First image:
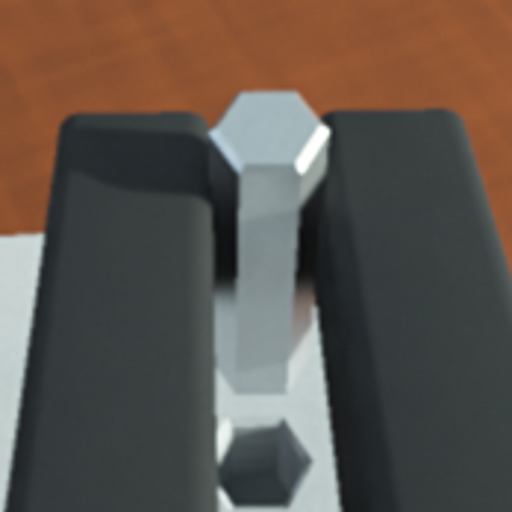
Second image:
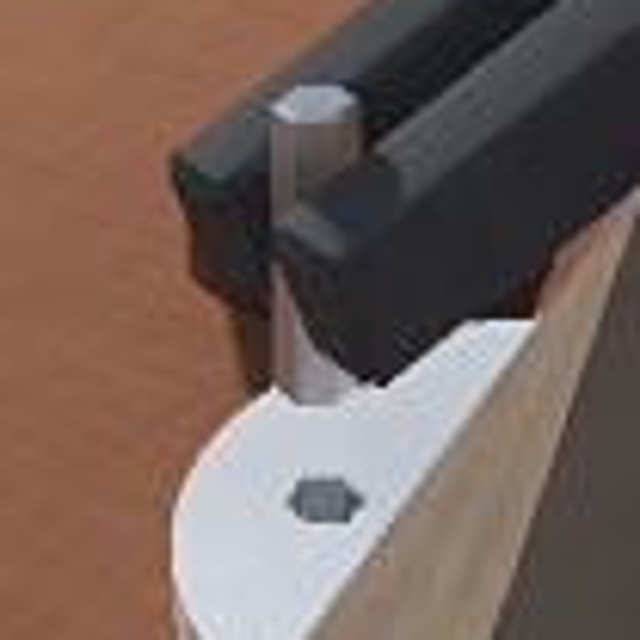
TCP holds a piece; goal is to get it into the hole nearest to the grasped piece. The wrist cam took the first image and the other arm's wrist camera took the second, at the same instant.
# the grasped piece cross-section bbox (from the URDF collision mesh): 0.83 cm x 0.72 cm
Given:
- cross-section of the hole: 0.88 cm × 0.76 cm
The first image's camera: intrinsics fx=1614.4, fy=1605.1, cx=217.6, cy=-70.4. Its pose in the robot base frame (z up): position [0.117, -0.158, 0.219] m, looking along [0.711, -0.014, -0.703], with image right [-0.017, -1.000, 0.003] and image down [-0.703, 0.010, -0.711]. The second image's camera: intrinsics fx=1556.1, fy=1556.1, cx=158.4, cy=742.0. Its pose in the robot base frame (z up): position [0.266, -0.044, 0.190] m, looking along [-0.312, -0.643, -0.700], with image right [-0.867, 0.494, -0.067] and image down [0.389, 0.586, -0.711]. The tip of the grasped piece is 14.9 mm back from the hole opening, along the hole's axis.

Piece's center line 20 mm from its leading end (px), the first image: (265, 217)
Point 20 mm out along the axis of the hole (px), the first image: (262, 343)
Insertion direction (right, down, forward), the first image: [0.00, 0.71, 0.70]
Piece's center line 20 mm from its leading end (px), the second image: (315, 210)
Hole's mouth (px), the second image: (326, 499)
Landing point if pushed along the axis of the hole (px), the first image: (255, 445)
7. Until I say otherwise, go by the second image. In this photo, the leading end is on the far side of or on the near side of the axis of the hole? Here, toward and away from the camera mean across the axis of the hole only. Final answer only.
Near side
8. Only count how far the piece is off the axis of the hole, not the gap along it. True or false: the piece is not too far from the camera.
True
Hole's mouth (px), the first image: (256, 462)
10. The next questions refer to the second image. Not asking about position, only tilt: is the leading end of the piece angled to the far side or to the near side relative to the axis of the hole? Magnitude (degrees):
0°
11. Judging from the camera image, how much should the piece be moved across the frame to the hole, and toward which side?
1.3 mm toward the right
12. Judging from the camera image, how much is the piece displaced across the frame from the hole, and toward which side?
1.3 mm toward the left
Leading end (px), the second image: (315, 390)
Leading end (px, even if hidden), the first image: (259, 358)
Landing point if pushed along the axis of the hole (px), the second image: (314, 505)
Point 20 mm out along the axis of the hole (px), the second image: (328, 341)
